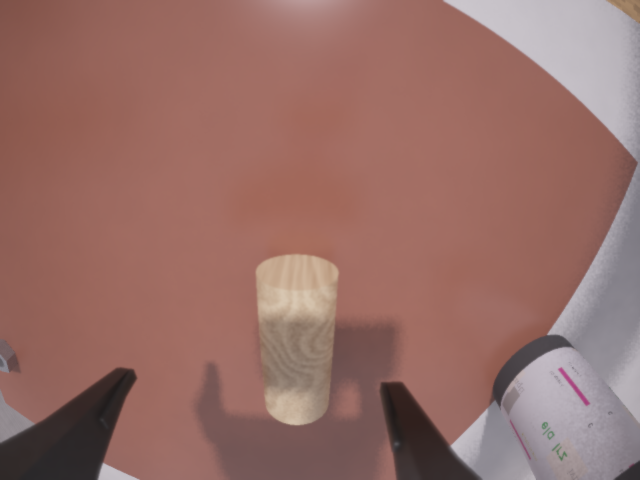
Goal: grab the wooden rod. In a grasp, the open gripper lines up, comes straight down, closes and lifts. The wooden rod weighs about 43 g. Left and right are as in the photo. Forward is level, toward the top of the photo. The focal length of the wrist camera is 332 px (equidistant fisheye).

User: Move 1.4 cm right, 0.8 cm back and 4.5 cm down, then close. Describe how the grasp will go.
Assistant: It slips out of the fingers as they lift.

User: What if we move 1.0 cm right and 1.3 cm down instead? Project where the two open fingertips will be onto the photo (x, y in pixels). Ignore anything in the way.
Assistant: (175, 352) and (403, 356)

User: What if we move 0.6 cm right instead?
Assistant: (153, 375) and (401, 384)

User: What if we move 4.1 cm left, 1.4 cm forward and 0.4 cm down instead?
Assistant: (40, 317) and (232, 339)
